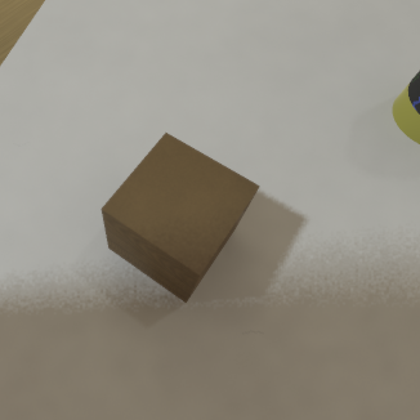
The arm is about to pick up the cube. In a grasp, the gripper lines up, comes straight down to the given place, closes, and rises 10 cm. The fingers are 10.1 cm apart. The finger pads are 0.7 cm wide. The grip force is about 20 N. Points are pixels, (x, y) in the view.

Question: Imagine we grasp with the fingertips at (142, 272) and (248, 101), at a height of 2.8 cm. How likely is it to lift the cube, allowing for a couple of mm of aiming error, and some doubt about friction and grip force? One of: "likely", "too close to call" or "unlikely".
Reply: likely
